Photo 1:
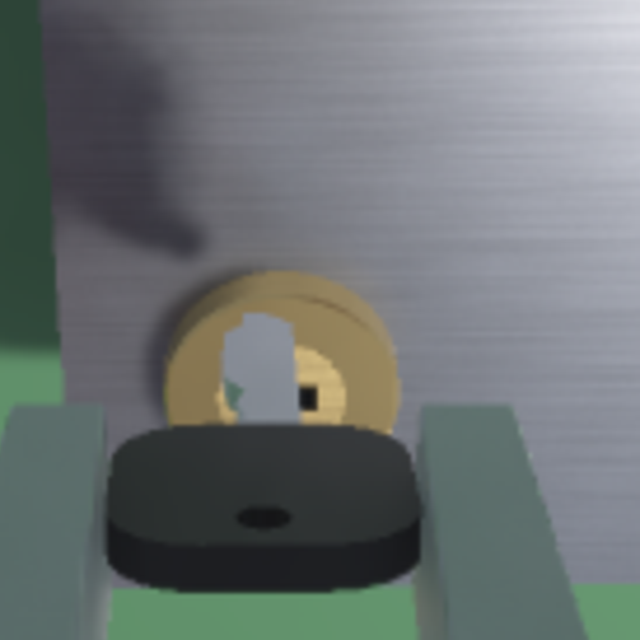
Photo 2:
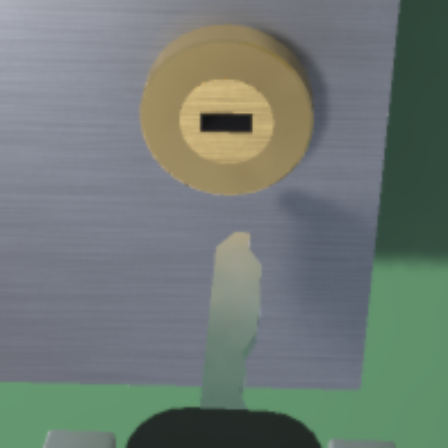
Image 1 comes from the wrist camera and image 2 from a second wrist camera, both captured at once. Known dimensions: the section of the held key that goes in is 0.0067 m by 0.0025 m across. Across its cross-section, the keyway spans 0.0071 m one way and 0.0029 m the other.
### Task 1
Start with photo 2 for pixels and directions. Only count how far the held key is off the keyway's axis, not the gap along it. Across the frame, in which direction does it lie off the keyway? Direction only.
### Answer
right

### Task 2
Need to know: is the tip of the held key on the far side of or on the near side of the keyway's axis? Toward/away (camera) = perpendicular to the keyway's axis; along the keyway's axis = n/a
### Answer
far side

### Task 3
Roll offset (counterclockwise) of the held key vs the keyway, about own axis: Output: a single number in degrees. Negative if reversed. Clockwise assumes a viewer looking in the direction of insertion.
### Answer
-1

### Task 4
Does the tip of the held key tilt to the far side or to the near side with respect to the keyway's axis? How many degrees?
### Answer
near side, 11°

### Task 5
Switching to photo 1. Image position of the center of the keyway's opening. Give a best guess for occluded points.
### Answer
(281, 398)

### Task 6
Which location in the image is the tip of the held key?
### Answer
(254, 326)

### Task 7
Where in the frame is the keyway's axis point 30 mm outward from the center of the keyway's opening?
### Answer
(284, 586)

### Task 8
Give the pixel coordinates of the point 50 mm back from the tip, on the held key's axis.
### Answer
(264, 557)

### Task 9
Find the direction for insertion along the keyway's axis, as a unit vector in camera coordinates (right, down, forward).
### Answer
[0.00, -0.40, 0.92]

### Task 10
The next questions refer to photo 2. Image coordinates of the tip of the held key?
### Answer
(242, 238)

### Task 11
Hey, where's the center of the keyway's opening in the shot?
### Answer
(226, 122)

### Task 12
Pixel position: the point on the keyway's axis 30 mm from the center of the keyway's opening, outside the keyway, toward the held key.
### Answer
(213, 250)

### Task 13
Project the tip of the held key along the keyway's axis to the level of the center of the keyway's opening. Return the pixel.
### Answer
(244, 205)

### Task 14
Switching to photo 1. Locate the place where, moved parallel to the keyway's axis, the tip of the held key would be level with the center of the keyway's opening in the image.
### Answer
(255, 282)

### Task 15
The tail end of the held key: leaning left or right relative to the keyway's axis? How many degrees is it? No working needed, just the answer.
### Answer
right, 1°

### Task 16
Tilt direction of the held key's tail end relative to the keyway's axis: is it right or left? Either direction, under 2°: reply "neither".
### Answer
neither

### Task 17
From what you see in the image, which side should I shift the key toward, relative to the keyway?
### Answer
The right

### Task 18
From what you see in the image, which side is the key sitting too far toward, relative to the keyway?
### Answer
The left

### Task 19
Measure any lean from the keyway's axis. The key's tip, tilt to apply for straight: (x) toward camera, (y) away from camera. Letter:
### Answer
x
